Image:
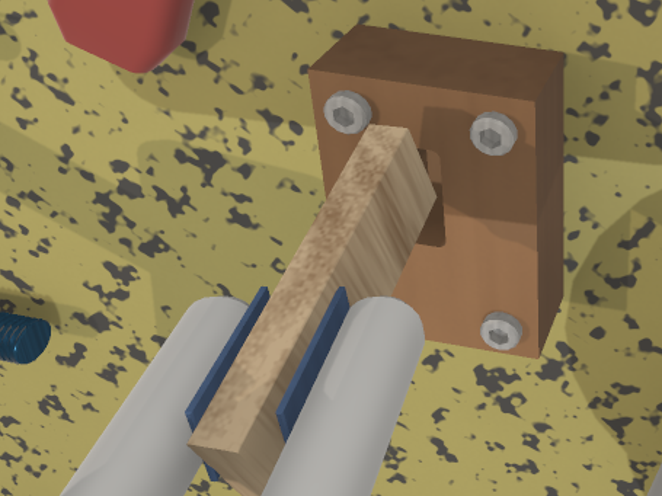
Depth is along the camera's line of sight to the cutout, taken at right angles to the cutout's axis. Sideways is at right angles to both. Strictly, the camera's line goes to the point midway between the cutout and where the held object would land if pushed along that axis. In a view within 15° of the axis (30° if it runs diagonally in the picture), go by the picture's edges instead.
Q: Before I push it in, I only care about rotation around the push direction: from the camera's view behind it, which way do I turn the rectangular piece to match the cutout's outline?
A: Clockwise
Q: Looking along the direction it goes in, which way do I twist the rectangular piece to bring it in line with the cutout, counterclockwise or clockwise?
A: Twist it 4° clockwise.
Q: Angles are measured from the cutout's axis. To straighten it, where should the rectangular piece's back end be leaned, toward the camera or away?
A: It should be leaned toward the camera.
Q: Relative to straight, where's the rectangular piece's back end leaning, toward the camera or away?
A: It's leaning away from the camera.
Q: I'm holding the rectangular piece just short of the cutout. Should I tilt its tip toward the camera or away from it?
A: Away from the camera.
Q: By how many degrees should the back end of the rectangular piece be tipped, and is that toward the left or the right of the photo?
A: 8°, toward the left.
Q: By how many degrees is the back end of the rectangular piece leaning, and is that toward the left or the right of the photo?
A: 8°, toward the right.
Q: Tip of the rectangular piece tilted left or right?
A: Left
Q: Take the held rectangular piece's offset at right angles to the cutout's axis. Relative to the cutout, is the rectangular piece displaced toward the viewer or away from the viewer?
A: Toward the viewer
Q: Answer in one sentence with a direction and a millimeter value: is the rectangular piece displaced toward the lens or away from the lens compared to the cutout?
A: It is displaced 8 mm toward the lens.
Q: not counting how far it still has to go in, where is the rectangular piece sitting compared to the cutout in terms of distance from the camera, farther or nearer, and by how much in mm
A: nearer, 8 mm
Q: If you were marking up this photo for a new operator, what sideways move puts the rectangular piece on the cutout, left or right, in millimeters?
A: Right, 4 mm
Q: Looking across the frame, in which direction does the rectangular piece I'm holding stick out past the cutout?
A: To the left.
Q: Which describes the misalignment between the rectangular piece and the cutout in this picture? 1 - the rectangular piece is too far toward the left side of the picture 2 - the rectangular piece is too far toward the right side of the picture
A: 1
